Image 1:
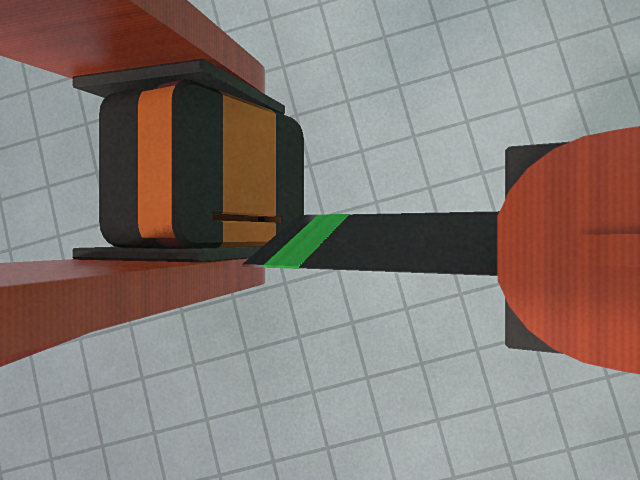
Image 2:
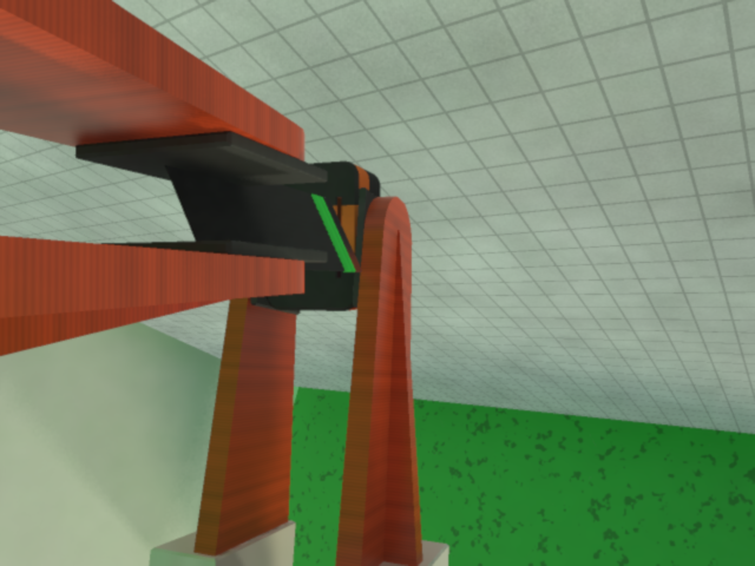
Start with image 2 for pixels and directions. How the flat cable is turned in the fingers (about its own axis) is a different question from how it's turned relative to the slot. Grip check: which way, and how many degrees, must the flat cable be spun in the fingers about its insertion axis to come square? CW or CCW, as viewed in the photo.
CW 26°
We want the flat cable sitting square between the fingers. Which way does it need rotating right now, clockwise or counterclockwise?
It needs rotating clockwise, by 26°.
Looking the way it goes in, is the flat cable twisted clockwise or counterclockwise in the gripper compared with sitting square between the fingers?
It's twisted counterclockwise in the gripper.
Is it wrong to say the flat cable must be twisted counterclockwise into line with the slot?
Yes
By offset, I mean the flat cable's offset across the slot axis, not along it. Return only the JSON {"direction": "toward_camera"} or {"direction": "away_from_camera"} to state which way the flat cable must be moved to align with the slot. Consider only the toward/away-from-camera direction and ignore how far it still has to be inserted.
{"direction": "away_from_camera"}
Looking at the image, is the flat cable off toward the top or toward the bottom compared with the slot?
It's off toward the top of the image.
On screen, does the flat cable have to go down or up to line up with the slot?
Down
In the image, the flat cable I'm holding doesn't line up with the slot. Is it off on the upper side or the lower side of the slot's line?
upper
